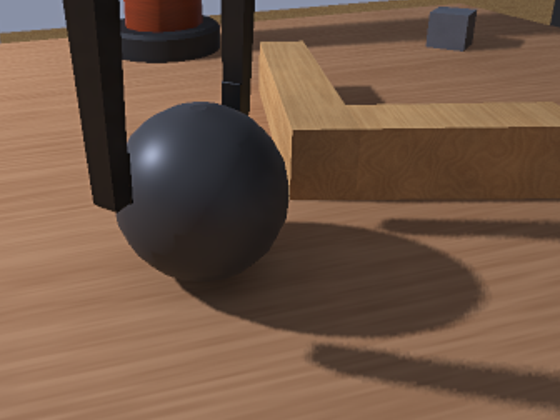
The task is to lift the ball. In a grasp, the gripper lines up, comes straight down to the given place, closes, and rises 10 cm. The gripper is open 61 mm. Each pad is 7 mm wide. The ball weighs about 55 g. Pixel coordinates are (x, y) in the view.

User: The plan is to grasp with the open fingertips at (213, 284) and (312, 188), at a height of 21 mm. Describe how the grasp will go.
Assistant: It slips out as the fingers close.
